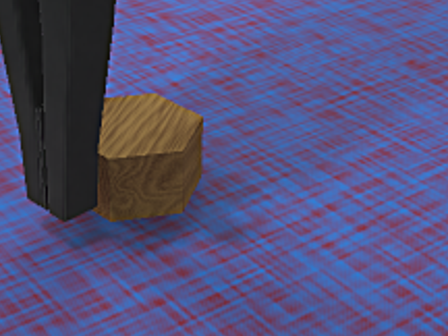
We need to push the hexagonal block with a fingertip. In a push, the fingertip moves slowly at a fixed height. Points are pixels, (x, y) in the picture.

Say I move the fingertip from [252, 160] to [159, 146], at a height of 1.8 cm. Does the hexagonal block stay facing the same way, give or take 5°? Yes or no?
Yes
